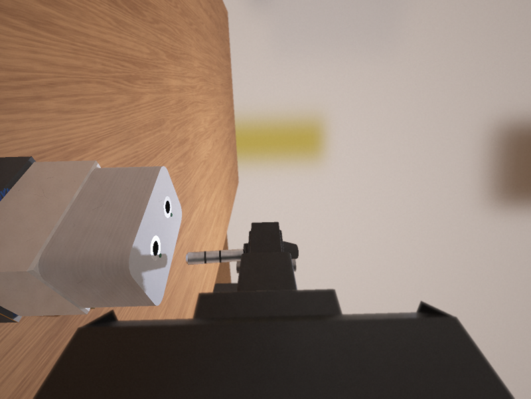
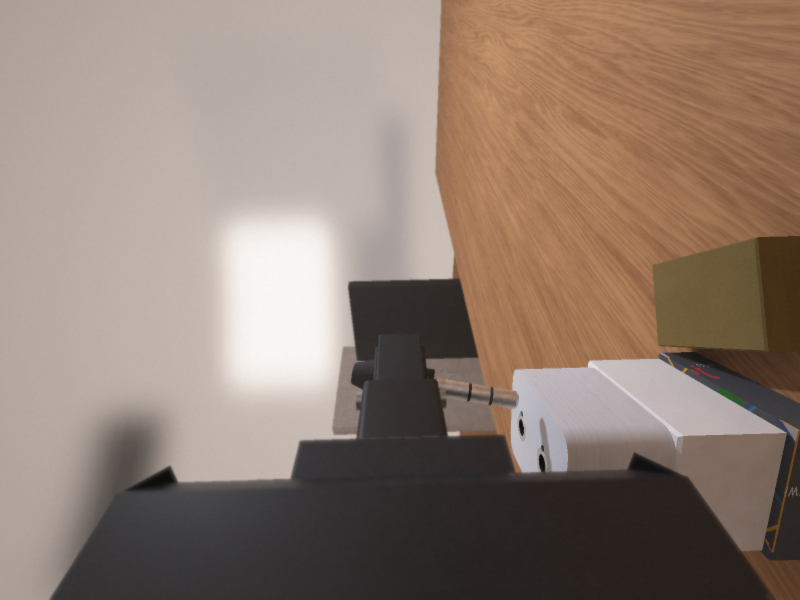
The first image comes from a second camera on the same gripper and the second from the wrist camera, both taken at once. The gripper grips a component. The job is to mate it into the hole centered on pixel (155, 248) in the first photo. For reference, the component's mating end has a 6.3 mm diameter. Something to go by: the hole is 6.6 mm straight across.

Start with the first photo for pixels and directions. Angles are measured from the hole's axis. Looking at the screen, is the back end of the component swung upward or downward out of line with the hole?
upward
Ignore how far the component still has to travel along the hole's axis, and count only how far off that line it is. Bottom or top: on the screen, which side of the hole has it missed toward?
bottom
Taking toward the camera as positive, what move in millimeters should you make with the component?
21.2 mm
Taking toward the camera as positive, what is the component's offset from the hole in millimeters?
-21.2 mm
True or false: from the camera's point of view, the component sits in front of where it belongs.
False
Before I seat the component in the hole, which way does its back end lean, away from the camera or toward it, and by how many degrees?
Away from the camera, by 11 degrees.
